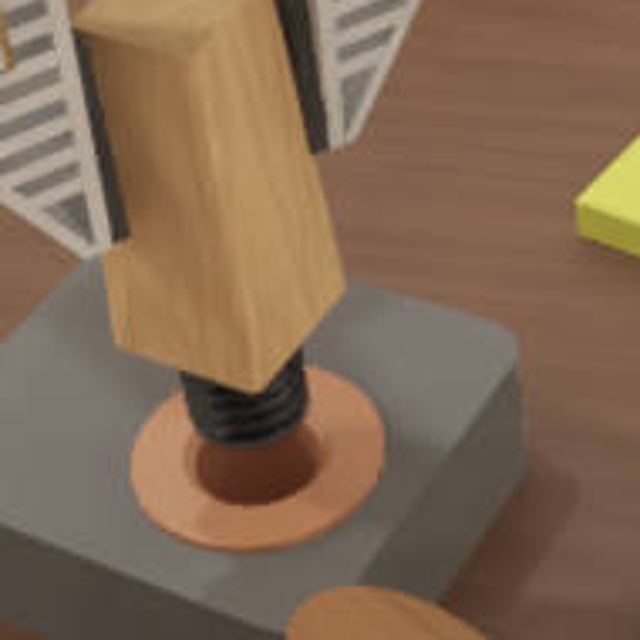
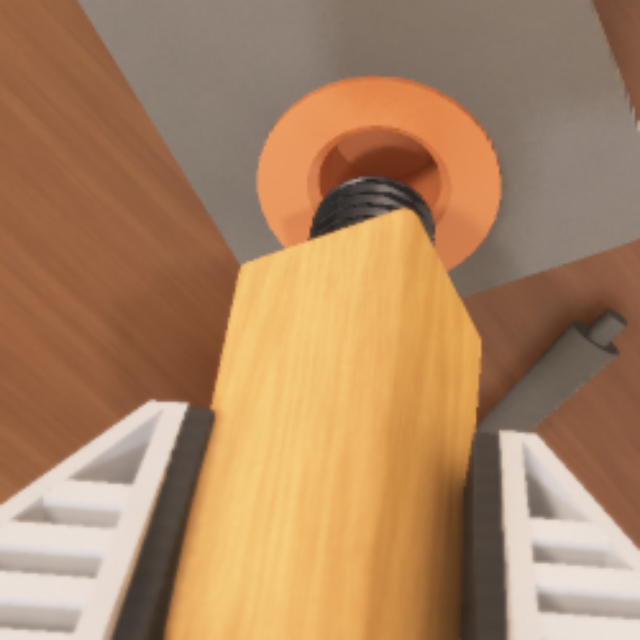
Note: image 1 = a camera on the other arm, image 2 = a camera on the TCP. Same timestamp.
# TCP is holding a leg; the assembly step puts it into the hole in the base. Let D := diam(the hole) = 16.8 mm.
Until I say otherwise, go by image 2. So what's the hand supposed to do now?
It's lined up and straight, so push it straight in.
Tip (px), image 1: (249, 409)
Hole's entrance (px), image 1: (257, 451)
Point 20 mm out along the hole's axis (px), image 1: (234, 337)
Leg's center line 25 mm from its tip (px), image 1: (220, 260)
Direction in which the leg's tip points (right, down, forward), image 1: [0.11, 0.77, 0.63]
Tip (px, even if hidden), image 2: (374, 224)
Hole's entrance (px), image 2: (379, 188)
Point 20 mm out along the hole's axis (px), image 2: (366, 283)
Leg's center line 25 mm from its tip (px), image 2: (355, 363)
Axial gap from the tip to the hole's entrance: 8 mm
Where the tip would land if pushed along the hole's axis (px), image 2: (379, 190)
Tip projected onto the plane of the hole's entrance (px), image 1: (258, 452)

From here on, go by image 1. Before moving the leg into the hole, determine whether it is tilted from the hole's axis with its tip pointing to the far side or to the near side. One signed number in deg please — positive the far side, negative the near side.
0
